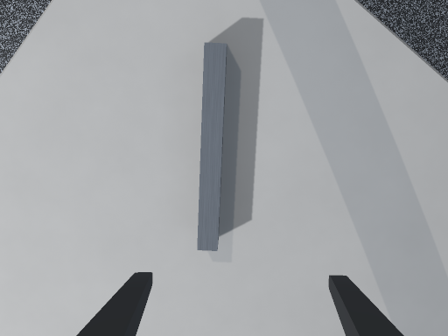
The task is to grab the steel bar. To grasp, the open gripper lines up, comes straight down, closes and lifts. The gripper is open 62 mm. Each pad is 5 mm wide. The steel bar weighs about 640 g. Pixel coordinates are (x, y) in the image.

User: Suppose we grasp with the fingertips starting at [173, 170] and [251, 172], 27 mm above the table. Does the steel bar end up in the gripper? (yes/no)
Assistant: yes
